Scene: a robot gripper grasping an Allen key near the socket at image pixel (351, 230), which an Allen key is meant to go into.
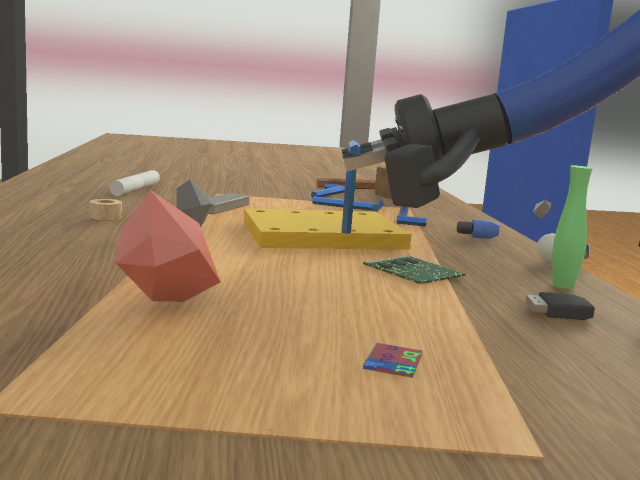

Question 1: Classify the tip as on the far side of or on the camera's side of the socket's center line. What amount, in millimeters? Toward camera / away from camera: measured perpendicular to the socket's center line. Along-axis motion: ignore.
Unclear from this view: somewhere between 25 mm to the camera's side and 8 mm to the camera's side. A closer look or another angle would help.

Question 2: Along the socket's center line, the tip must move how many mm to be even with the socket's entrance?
0 mm

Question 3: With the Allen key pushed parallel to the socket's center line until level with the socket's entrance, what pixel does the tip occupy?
(346, 232)

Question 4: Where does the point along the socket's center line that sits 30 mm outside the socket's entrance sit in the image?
(354, 194)

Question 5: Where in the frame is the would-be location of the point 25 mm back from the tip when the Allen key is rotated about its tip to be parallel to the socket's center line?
(348, 202)

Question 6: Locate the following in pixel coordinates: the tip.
(346, 232)

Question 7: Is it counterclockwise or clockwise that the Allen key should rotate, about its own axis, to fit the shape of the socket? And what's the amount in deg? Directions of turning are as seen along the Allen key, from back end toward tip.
Hard to tell from this view: probably between 8° counterclockwise and 51° counterclockwise. A closer look or another angle would help.

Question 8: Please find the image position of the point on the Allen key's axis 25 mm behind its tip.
(348, 202)

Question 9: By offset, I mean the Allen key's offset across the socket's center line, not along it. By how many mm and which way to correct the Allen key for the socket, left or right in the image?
4 mm right

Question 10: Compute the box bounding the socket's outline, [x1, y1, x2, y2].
[346, 229, 356, 231]
